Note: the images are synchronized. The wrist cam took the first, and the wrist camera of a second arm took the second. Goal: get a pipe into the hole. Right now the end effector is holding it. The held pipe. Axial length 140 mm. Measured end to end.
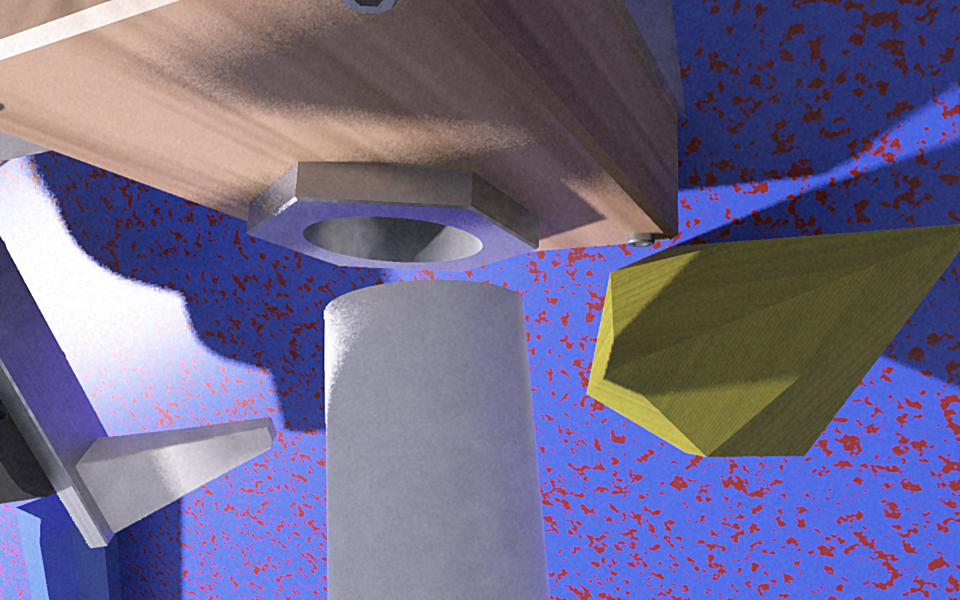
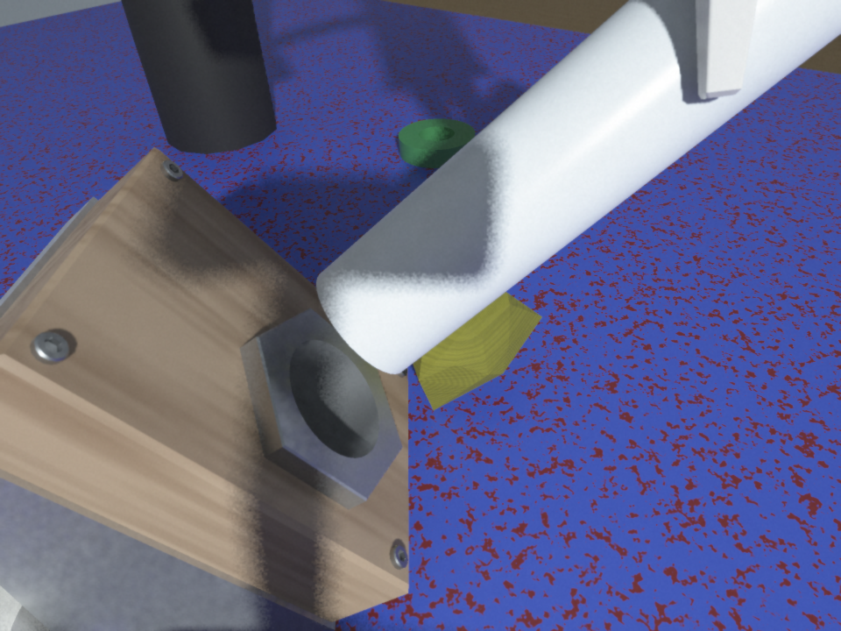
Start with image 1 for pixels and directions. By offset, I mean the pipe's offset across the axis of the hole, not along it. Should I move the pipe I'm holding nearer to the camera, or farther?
I should move it farther.
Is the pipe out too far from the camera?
No
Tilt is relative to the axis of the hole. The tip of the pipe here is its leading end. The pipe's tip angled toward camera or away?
away
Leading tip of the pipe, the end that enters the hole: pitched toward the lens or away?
Away
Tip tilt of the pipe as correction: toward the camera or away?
As correction, the tip should be tilted 7° toward the camera.
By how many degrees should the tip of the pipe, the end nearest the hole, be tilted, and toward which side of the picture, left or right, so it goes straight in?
6° to the right
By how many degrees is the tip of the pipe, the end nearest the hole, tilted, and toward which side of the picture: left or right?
6° to the left
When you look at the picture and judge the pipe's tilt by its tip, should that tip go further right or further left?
The tip should go further right.
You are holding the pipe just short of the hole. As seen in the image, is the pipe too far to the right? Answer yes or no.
Yes
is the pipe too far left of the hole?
no
